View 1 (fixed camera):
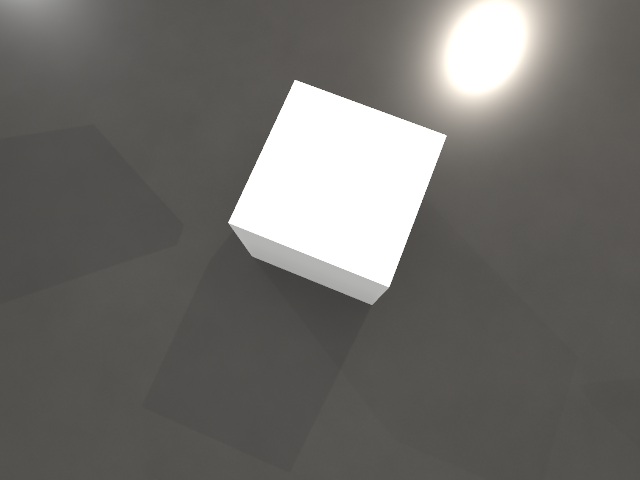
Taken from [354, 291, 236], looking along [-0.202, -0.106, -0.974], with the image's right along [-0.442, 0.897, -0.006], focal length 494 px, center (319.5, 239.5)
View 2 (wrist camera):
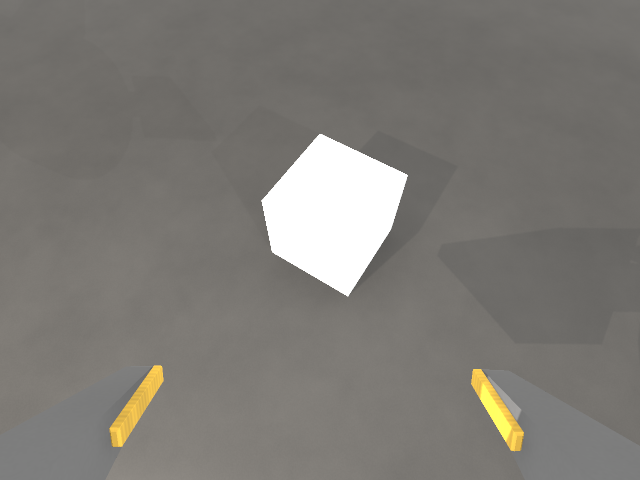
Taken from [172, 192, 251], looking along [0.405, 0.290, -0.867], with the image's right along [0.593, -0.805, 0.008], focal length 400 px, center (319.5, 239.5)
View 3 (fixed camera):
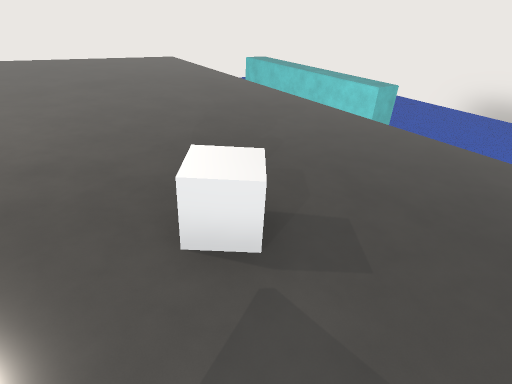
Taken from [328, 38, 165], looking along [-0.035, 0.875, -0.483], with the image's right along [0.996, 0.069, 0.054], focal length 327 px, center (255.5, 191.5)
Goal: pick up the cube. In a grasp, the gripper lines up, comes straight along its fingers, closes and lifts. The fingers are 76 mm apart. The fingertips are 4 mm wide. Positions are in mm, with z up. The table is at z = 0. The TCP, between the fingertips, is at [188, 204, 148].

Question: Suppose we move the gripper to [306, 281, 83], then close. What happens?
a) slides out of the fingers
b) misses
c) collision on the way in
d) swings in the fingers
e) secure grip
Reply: b

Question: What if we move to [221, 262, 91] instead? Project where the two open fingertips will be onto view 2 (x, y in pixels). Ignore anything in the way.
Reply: [172, 258] and [342, 260]

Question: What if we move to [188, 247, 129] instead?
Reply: [91, 303] and [329, 306]

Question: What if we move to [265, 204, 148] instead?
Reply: [340, 176] and [574, 179]

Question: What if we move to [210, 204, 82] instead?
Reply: [256, 363] and [440, 365]
